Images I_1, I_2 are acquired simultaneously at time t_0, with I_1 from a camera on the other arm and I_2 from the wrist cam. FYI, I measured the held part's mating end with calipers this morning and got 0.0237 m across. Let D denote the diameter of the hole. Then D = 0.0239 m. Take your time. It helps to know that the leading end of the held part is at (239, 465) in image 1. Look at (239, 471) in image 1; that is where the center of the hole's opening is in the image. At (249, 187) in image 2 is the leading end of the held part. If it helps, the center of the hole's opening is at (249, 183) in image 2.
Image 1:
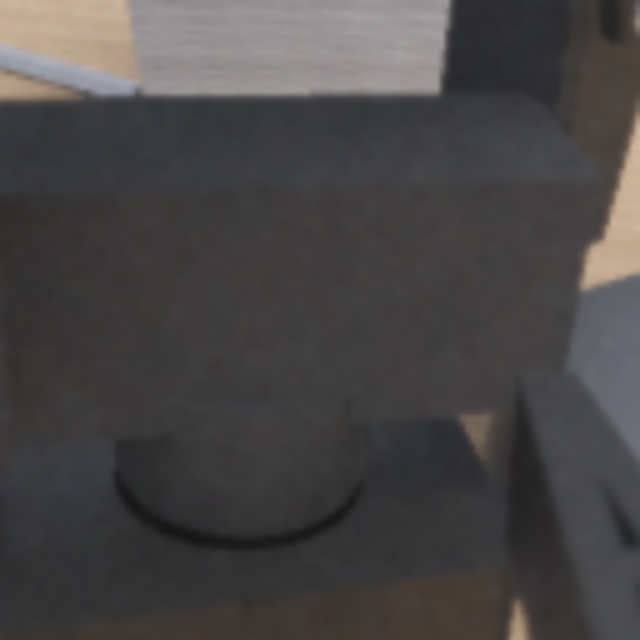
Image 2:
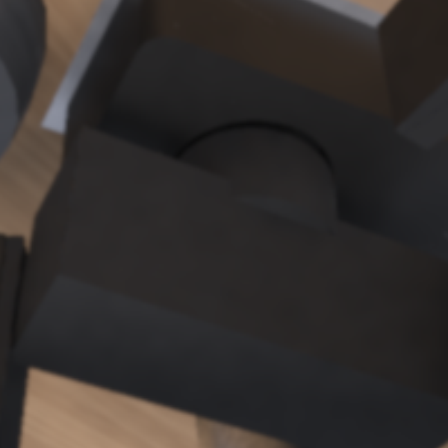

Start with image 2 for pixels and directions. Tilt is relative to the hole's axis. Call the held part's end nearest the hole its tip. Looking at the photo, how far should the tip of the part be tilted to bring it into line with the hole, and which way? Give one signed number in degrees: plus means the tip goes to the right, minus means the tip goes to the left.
-3°
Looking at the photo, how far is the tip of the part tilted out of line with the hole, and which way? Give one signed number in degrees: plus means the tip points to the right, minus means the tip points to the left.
3°
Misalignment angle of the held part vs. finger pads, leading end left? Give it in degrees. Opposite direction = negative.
-3
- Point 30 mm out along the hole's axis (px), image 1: (243, 190)
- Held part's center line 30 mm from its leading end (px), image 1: (257, 178)
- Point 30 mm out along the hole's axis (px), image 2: (263, 357)
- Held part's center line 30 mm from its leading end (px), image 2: (250, 362)
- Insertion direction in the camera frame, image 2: [0.00, -0.75, 0.66]
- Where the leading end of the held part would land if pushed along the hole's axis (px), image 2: (249, 183)
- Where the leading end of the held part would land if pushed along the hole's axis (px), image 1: (238, 471)
